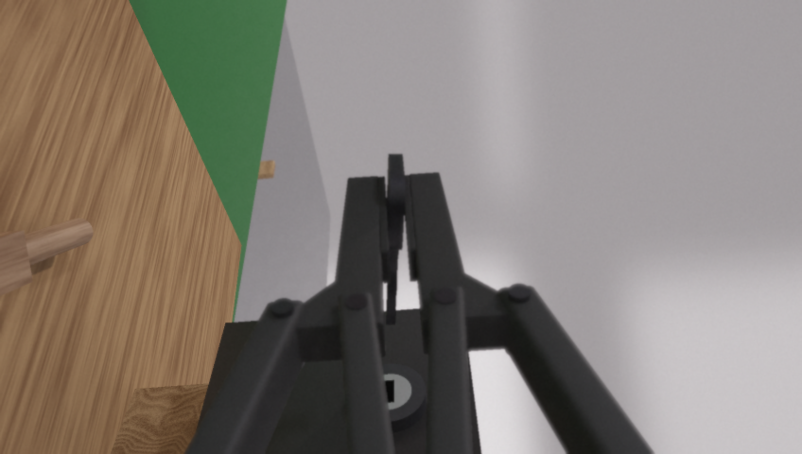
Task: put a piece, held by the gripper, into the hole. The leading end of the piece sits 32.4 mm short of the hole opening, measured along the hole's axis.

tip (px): (390, 322)
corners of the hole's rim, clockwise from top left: (384, 380), (394, 379), (394, 402), (383, 403)
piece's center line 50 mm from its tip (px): (396, 172)
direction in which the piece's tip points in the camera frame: [-0.04, 0.85, 0.52]
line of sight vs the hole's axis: 40°
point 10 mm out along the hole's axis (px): (386, 370)
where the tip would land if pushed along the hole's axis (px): (400, 393)
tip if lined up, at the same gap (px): (378, 319)
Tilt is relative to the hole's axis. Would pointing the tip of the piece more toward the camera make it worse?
Yes
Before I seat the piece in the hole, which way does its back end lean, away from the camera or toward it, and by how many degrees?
Away from the camera, by 4 degrees.
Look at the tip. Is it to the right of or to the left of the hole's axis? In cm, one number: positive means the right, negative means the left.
0.35
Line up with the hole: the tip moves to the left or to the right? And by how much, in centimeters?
left, 0.35 cm
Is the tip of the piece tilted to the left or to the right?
The tip is tilted to the left.
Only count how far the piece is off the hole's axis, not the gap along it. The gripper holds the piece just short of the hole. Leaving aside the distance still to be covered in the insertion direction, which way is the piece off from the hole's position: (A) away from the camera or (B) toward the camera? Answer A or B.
B
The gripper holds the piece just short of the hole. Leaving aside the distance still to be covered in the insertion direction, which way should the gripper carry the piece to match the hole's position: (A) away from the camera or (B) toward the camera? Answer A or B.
A
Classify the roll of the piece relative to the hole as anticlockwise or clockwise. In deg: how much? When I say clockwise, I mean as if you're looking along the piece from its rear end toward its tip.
anticlockwise, 2°
